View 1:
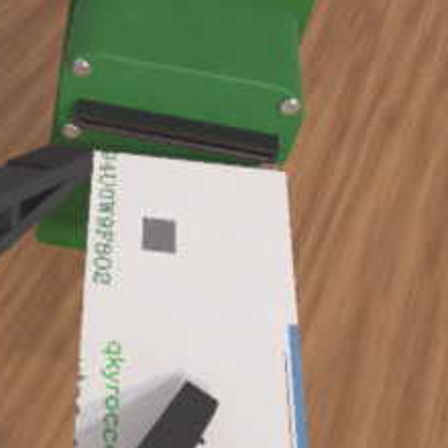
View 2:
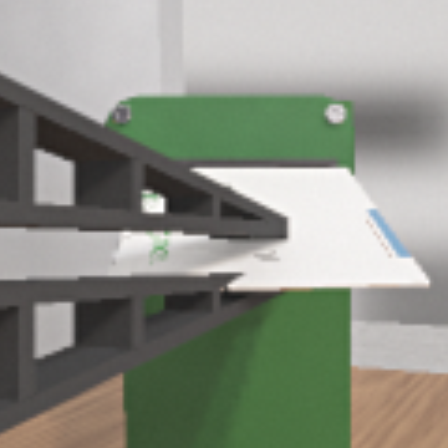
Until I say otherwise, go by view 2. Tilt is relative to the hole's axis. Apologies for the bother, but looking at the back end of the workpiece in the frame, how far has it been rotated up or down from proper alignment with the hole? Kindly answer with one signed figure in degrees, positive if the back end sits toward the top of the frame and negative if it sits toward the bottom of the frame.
-14.6°

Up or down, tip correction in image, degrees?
Down 14.6°

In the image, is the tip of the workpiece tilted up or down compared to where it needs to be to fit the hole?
up

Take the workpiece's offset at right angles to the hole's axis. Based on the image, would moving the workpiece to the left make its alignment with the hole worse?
No

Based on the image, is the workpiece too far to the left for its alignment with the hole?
No

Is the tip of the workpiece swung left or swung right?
It's swung left.

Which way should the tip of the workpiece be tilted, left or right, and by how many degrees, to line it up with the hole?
Right, 5.2 degrees
